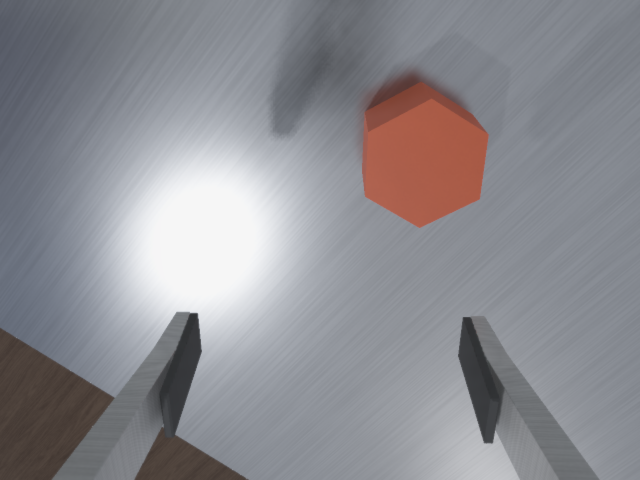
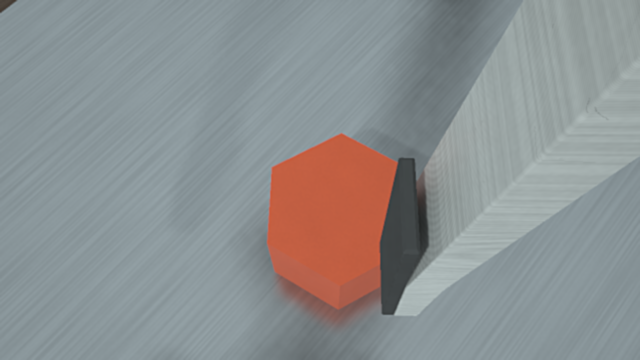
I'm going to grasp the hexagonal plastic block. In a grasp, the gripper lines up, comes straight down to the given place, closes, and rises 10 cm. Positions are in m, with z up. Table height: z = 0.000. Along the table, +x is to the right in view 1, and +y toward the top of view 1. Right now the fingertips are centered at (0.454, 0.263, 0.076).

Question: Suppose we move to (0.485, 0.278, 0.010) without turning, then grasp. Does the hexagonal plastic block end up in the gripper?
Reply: No

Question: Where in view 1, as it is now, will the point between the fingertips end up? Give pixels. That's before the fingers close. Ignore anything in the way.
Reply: (415, 202)
